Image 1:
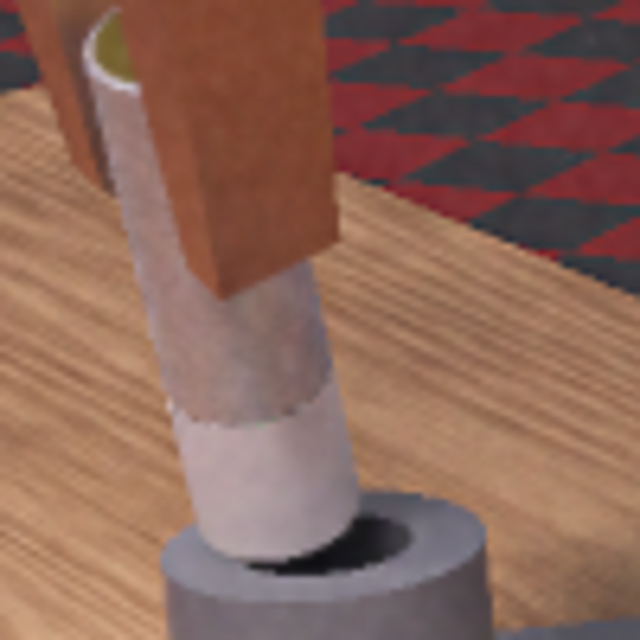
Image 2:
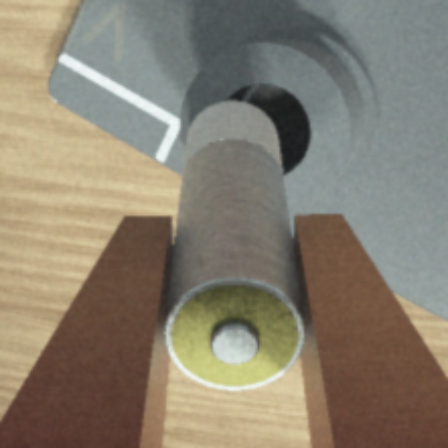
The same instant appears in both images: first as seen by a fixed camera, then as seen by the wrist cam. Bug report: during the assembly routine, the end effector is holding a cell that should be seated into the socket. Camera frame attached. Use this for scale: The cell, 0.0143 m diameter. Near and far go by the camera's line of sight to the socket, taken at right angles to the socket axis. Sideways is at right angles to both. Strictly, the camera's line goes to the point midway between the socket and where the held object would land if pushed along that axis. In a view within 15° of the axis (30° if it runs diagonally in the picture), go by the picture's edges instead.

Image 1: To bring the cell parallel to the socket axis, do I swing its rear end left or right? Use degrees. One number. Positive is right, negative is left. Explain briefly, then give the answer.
Tip at (279,509)
20 mm back along its center line: (237,327)
If it were straight, that would be at (257,286)
The difference has a component of 23.3 px left
At about 11.93 px/mm, that's 23.3 / 11.93 = 2.0 mm
Its rear end leans asin(2.0 / 20) = 6° that way, so its tip points right
=> +6
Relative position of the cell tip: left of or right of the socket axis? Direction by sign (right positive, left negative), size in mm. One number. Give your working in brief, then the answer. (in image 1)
Tip at (279,509), socket at (322,544)
Gap along the axis ≈ 2.4 mm
Pushed straight in, it lands at (281,536)
Its miss has a component of 40.1 px left
Scale that way ≈ 11.72 px/mm
Offset = 40.1 / 11.72 = 3.4 mm
=> -3.4
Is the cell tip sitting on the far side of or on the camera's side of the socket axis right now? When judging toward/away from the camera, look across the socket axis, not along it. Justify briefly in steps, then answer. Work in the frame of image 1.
Image 1: tip at (279,509), socket at (322,544)
Image 2: tip at (232,143), socket at (262,131)
Let g be the gap along the axis, d the offset away from image 1's camera, and s the offset to the right in image 1
s ≈ -3.4 mm
In image 1 it looks 3.3 mm out along the axis: 0.94 g + 0.33 d = 3.3
In image 2 it looks -0.9 mm across the axis (down is positive): -0.86 d - 0.5 s = -0.9
Solving: g = 2.4 mm, d = 3.0 mm
=> far side
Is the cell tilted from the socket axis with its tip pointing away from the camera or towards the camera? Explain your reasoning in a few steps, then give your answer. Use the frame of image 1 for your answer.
If it were straight, the cell would be seen about 71° from end-on
It's seen about 51° from end-on
Its rear end leans 71 - 51 = 20° towards the camera, so its tip points away from the camera
=> away
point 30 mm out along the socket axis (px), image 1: (290,206)
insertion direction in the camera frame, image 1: [0.10, 0.95, 0.29]
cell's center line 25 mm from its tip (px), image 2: (233,220)
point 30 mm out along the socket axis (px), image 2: (206,165)
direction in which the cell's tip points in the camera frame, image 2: [-0.04, -0.31, 0.95]
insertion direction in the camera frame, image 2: [0.23, -0.06, 0.97]
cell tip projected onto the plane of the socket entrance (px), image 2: (236,141)
